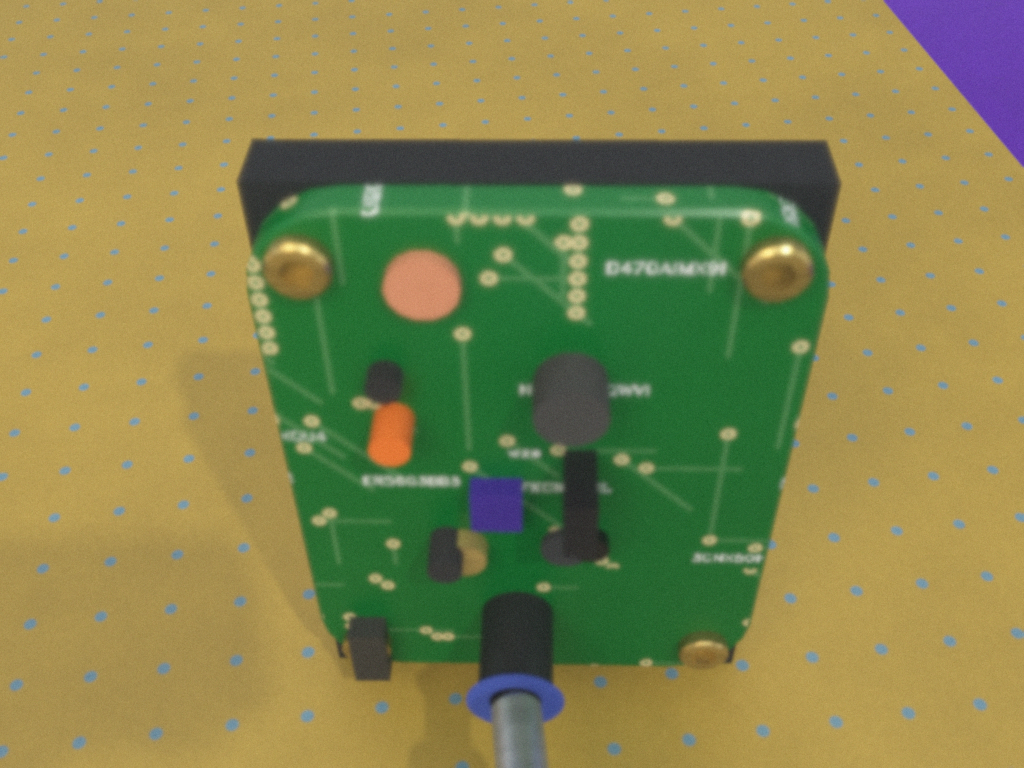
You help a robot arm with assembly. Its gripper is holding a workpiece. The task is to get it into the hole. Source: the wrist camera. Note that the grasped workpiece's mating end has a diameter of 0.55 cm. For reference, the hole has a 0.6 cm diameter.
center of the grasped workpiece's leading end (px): (515, 702)
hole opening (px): (515, 701)
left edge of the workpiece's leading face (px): (498, 703)
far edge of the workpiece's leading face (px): (515, 713)
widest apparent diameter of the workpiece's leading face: 35 px
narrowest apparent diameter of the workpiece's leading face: 20 px
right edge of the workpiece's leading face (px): (533, 701)
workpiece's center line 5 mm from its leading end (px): (519, 743)
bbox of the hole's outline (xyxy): [489, 687, 541, 715]
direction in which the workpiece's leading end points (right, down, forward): [-0.08, -0.63, 0.77]
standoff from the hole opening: 2.8 mm
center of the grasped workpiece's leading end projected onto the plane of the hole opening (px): (516, 680)
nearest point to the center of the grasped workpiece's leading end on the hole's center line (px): (514, 723)
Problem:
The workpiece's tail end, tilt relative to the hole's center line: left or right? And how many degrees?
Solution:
6 degrees right
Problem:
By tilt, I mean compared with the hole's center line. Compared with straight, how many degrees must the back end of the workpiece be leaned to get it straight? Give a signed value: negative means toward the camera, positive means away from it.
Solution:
+4°
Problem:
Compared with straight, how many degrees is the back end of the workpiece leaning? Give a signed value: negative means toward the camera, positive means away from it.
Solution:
-4°
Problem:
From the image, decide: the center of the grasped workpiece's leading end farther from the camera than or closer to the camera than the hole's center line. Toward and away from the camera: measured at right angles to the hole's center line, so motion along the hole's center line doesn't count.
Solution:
closer
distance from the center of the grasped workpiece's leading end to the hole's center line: 4.5 mm
